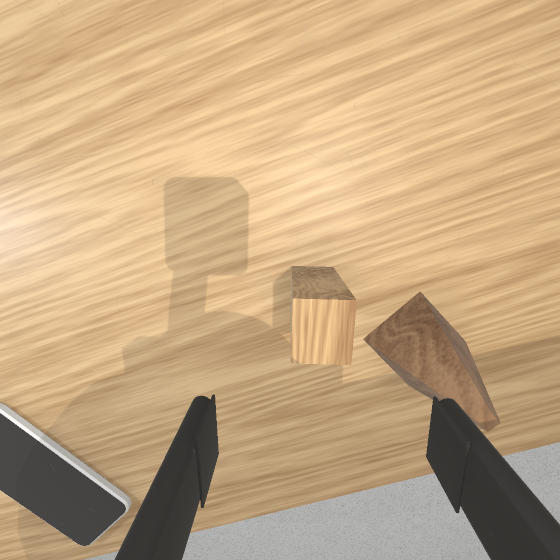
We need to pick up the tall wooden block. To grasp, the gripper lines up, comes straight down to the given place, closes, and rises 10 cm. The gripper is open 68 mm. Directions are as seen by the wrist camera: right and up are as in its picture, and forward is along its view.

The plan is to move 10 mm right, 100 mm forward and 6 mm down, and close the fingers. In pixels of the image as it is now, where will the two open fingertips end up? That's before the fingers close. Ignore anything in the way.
(264, 362) and (370, 362)

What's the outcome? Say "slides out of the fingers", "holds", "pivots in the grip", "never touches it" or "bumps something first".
never touches it

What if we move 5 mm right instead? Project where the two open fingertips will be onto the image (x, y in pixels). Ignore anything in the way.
(233, 424) and (446, 427)

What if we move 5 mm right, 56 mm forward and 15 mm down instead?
(248, 402) and (384, 403)

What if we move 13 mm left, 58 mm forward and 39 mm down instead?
(215, 448) and (348, 450)

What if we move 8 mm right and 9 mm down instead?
(242, 450) and (455, 454)

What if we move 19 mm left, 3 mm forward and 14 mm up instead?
(162, 377) and (367, 379)

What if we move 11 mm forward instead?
(223, 410) and (414, 412)

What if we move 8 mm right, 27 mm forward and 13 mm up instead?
(250, 361) and (417, 362)

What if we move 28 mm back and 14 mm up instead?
(193, 418) and (488, 422)
